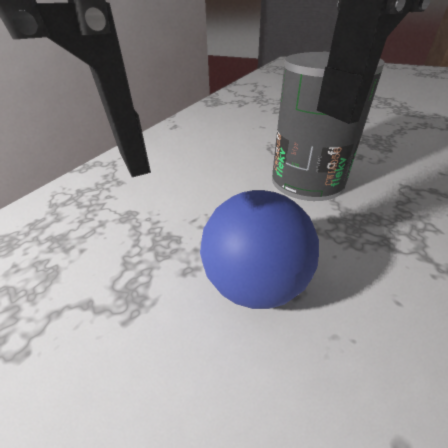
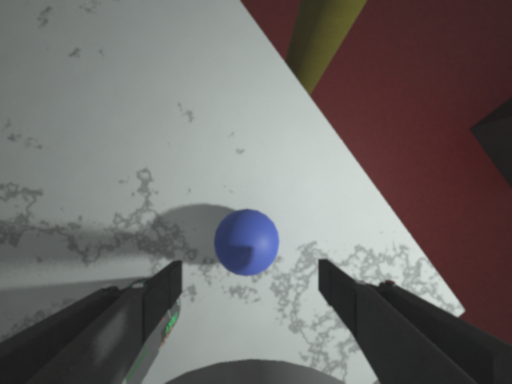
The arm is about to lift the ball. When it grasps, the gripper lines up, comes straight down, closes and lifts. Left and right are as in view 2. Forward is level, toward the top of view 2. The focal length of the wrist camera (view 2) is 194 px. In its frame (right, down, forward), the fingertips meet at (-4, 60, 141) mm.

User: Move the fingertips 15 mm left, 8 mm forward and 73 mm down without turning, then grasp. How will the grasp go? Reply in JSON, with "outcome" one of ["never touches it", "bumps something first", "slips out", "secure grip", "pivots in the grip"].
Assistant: {"outcome": "secure grip"}

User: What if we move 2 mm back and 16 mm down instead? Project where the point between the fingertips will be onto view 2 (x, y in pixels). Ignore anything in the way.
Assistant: (250, 269)

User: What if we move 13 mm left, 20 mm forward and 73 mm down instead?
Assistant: (239, 229)
